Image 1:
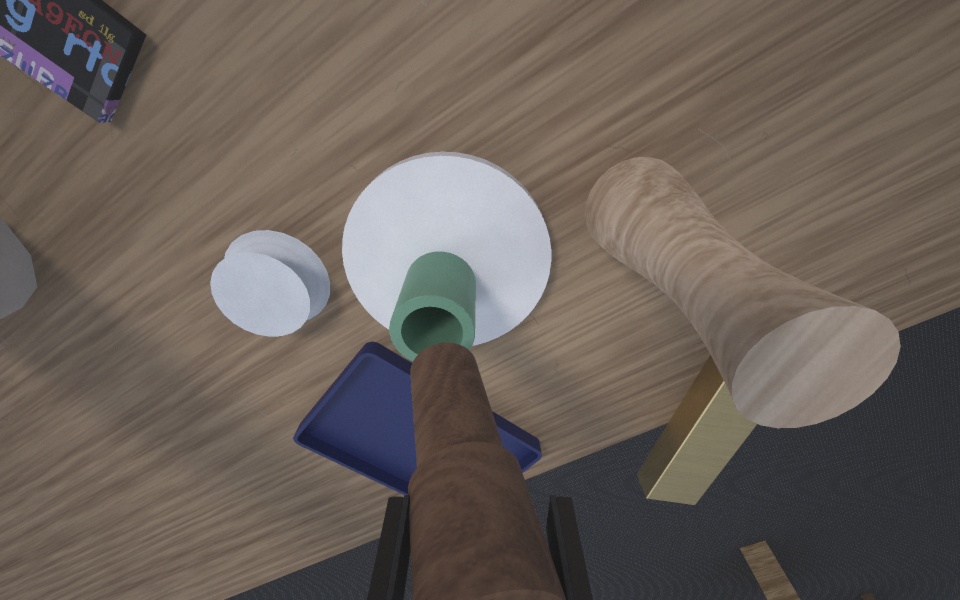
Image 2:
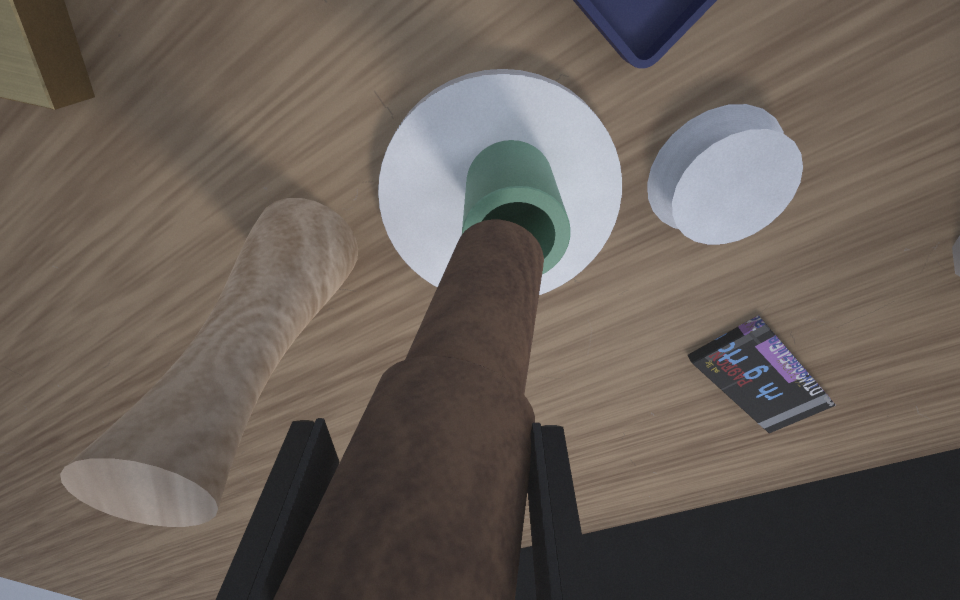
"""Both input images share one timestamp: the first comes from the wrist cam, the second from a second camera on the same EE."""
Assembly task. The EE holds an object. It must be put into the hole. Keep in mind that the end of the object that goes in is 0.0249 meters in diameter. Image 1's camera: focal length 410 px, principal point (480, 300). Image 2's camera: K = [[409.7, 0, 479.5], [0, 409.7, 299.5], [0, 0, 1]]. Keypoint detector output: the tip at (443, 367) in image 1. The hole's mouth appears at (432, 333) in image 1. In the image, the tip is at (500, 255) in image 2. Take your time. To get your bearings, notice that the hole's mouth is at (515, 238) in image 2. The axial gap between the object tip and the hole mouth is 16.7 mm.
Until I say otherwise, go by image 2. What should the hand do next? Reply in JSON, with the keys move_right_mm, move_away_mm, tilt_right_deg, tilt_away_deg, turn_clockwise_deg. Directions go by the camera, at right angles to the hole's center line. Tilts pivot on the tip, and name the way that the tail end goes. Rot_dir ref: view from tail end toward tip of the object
{"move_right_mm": 5.1, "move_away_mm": 4.9, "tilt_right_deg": 11, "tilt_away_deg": -1, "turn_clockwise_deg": 0}
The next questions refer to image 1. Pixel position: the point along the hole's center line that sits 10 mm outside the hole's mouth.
(429, 348)
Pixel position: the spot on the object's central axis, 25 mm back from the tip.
(452, 413)
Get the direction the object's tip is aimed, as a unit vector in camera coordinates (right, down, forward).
[-0.19, -0.45, 0.87]
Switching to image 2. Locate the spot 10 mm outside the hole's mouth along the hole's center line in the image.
(517, 255)
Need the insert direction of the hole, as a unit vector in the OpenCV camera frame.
[0.01, -0.62, 0.78]
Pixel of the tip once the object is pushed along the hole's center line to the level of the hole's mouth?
(498, 226)
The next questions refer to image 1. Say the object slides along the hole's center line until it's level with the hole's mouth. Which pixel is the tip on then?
(446, 341)
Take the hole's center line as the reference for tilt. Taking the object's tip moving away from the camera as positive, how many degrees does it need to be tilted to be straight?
-5°
